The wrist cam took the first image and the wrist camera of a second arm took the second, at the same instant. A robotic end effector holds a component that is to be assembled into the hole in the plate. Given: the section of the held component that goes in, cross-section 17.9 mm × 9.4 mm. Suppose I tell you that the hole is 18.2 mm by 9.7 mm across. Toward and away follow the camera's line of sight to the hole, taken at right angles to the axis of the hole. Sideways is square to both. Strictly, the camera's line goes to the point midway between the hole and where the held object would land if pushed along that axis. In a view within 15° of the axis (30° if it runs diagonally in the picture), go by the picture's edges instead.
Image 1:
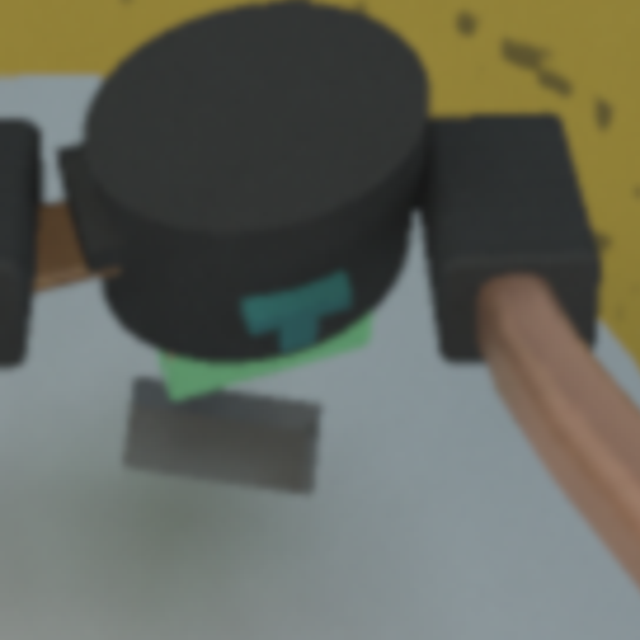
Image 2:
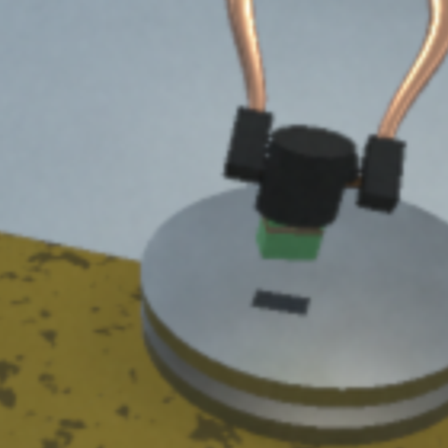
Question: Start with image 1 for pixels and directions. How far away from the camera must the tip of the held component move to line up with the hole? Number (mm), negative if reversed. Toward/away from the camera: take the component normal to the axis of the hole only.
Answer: -2.0

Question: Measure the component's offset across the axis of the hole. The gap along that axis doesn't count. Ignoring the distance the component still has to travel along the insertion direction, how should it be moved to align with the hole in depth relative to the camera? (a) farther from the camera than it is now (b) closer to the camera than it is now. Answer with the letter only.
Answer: b

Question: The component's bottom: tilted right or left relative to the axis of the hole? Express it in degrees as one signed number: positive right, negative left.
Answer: +9

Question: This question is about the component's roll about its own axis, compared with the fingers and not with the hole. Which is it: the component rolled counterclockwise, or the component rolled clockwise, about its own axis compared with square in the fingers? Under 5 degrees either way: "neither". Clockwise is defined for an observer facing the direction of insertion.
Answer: counterclockwise

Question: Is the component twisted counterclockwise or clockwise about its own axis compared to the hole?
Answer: counterclockwise
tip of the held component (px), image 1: [255, 329]
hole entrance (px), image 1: [223, 435]
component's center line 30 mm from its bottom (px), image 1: [257, 173]
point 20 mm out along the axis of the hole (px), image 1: [257, 359]
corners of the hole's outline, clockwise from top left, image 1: [134, 374], [322, 403], [313, 496], [121, 467]
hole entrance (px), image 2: [280, 302]
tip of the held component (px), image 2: [285, 251]
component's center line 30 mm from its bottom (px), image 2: [306, 169]
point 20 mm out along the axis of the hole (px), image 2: [284, 250]
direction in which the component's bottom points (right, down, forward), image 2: [-0.16, 0.84, 0.51]
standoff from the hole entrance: 21.3 mm
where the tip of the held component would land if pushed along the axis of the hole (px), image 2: [281, 306]
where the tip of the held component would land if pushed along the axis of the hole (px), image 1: [219, 413]

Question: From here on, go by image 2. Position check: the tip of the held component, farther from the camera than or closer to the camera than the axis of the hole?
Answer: closer

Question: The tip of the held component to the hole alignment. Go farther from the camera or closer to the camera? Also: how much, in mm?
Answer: farther, 2.3 mm

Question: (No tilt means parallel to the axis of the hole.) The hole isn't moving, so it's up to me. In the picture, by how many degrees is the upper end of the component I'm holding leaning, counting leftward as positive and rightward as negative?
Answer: -9°
